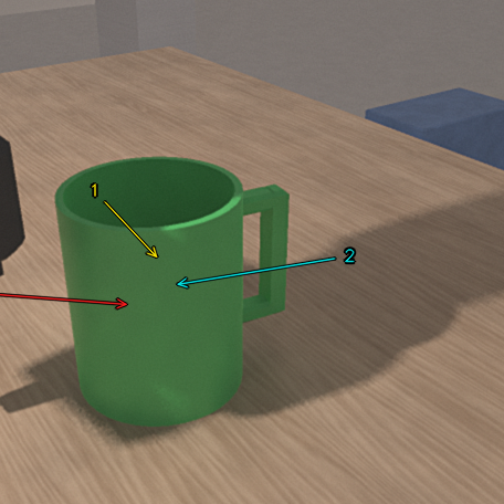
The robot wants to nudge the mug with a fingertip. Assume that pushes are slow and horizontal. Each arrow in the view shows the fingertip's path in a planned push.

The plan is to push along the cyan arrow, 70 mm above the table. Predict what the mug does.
It slides, and turns clockwise by about 30° (seen from above).

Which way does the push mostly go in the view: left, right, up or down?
left

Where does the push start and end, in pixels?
From (334, 258) to (178, 284)
